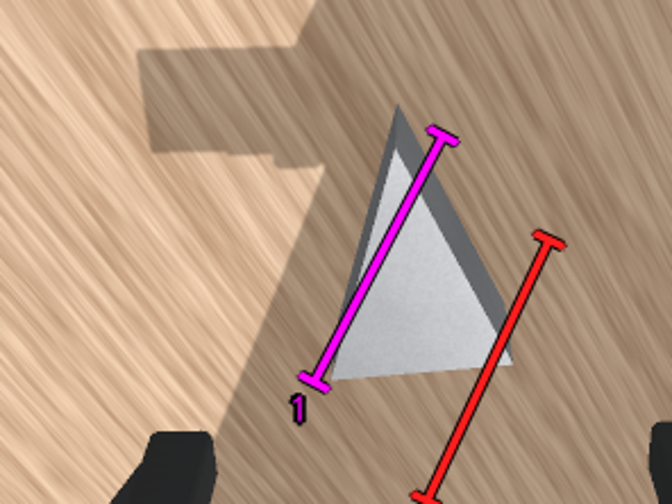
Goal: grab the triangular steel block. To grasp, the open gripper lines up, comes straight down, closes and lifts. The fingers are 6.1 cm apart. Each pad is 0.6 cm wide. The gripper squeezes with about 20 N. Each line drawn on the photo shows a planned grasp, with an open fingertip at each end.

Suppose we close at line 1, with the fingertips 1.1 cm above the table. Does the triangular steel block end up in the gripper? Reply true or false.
true
